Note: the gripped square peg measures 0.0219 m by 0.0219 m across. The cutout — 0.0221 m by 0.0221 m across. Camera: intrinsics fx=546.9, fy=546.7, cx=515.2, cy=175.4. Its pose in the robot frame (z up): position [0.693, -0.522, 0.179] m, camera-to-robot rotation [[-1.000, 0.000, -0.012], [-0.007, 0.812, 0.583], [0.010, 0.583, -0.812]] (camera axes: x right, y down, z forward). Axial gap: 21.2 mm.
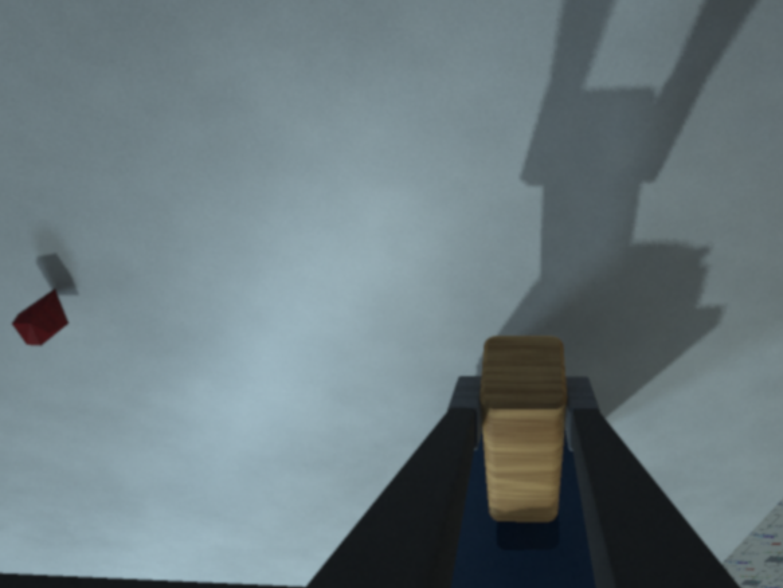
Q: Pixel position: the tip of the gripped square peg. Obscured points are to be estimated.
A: (523, 486)

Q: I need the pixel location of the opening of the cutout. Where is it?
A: (527, 514)

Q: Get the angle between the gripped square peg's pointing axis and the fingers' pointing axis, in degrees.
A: 52.8

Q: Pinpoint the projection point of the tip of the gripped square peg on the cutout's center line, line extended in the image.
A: (526, 486)

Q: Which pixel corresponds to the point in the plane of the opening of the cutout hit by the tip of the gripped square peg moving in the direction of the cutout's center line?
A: (524, 515)

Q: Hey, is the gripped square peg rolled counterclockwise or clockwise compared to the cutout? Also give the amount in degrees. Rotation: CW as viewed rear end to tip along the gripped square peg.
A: 1.3° clockwise

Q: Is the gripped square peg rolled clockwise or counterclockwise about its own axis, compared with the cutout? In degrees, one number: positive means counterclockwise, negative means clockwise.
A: -1.3

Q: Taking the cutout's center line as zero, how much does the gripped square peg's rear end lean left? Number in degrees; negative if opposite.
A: -1.1

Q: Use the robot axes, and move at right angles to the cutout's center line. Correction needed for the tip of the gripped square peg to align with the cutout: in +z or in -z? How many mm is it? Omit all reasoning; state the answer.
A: 0 mm

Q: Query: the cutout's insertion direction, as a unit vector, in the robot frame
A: [-0.03, 1.00, 0.00]

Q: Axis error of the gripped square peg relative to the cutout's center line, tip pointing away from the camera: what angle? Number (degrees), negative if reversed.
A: +0.7

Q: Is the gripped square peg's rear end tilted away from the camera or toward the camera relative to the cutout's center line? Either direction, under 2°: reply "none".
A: none

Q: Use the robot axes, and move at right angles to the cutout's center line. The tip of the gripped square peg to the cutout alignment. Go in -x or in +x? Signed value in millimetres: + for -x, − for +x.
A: +1

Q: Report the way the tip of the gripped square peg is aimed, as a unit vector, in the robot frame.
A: [-0.01, 1.00, -0.01]

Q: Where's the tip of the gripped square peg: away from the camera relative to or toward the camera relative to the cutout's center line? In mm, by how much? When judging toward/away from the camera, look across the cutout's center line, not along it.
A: 0 mm

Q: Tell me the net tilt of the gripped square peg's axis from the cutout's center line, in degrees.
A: 1.3
